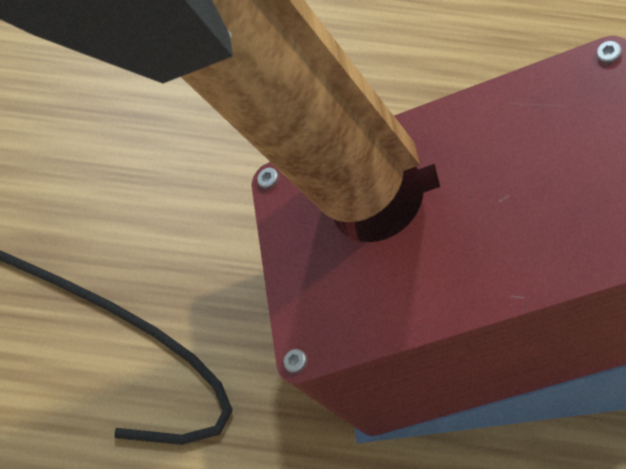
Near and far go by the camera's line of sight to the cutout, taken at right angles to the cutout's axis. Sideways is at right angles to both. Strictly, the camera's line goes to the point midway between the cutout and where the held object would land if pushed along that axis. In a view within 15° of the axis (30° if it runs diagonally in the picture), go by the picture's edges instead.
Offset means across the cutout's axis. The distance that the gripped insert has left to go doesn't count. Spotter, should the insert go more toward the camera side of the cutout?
Yes

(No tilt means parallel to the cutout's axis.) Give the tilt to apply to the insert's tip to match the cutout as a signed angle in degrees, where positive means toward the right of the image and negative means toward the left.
-2°

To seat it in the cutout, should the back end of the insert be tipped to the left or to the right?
right
